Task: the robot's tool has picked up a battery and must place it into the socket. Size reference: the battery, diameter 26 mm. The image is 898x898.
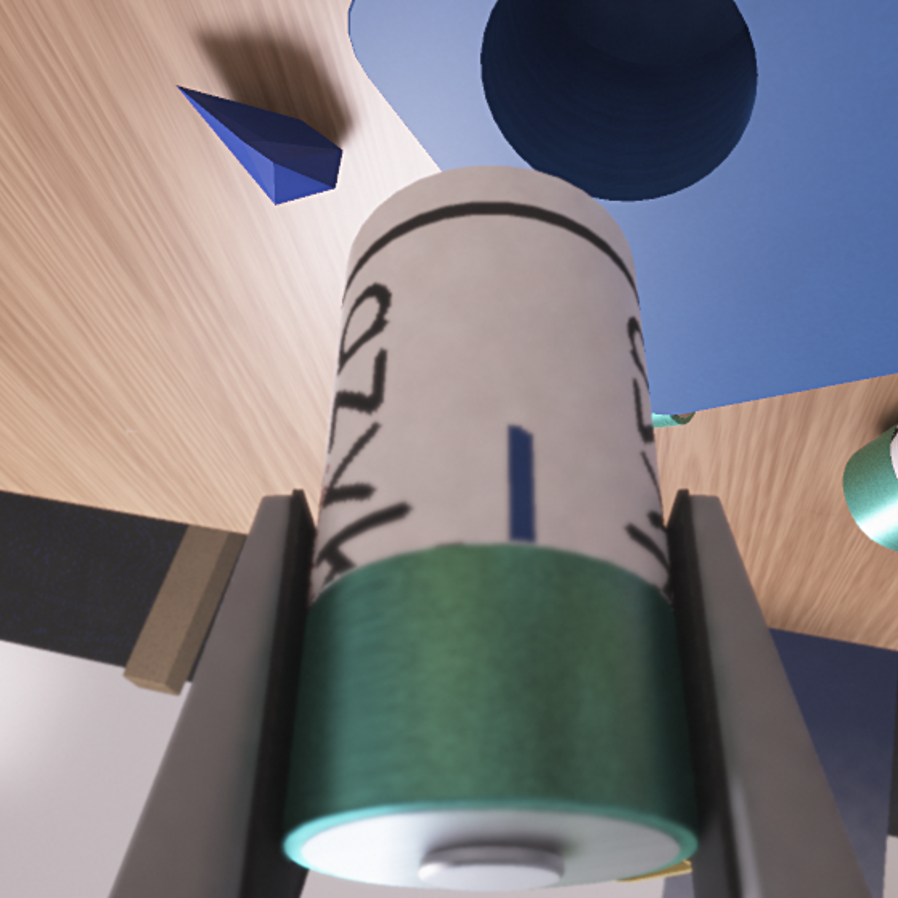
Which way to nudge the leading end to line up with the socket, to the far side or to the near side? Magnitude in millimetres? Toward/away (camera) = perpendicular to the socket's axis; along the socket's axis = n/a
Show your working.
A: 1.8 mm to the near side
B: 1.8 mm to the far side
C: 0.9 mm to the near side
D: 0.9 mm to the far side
Leading end at (491, 290), socket at (614, 87)
Gap along the axis ≈ 28.4 mm
Pushed straight in, it lands at (558, 84)
Its miss has a component of 15.7 px to the far side
Scale that way ≈ 8.9 px/mm
Offset = 15.7 / 8.9 = 1.8 mm
Answer: A
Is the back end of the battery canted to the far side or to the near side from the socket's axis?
near side
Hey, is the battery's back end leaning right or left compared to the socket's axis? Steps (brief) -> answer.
Leading end at (491, 290)
50 mm back along its center line: (491, 857)
If it were straight, that would be at (309, 845)
The difference has a component of 173.4 px right
At about 15.26 px/mm, that's 173.4 / 15.26 = 11.4 mm
Its back end leans asin(11.4 / 50) = 13° that way, so its leading end points left
Answer: right
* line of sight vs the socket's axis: 37 degrees
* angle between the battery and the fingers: 0 degrees
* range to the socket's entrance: 10.3 cm
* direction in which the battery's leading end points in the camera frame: [-0.01, -0.87, 0.49]
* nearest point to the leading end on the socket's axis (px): (554, 297)
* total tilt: 15 degrees
